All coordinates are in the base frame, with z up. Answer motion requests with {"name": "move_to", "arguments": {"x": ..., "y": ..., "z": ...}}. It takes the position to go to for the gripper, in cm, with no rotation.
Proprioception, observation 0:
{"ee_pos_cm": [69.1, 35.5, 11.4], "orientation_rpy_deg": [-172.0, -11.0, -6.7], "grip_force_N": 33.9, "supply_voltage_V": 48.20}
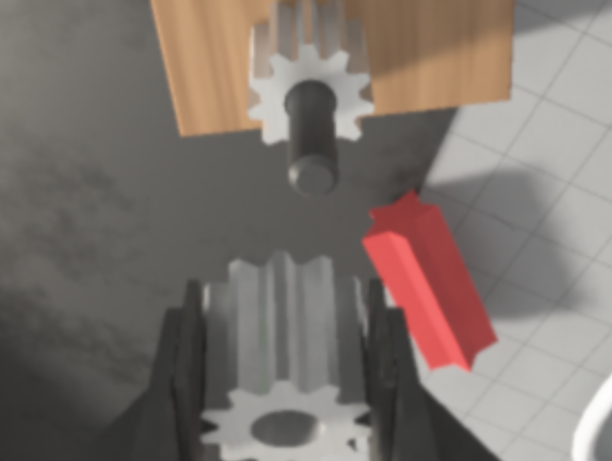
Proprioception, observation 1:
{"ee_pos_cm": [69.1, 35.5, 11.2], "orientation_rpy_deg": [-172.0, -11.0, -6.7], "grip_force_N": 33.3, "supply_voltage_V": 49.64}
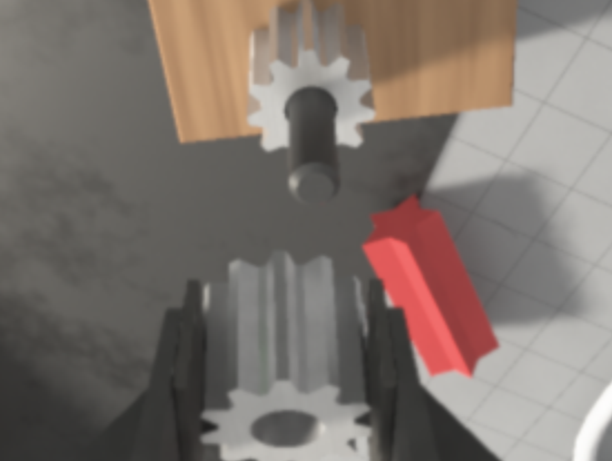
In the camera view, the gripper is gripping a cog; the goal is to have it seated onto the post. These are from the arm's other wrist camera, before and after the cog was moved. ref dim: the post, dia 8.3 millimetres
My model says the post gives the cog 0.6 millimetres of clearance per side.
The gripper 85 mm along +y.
{"name": "move_to", "arguments": {"x": 69.1, "y": 44.0, "z": 11.2}}
